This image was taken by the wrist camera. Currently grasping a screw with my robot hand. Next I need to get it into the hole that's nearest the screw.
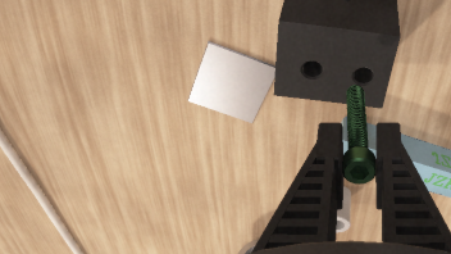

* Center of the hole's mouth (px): (363, 76)
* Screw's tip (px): (355, 92)
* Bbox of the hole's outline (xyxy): [353, 68, 373, 84]
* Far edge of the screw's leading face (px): (355, 99)
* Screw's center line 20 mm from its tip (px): (357, 125)
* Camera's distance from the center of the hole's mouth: 18.3 cm
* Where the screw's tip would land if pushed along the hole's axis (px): (356, 70)
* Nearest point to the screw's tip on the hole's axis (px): (363, 98)

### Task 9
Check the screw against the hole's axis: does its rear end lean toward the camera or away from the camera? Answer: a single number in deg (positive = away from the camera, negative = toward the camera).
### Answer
-9

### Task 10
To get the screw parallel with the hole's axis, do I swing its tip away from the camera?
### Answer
No

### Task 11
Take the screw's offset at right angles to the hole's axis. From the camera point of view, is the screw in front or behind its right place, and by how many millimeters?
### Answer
In front, 2.6 mm

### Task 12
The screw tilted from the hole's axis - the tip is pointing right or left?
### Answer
Left

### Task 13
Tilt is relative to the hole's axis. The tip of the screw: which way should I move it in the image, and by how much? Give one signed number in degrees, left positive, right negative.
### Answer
-2°
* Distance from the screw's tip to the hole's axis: 3.8 mm
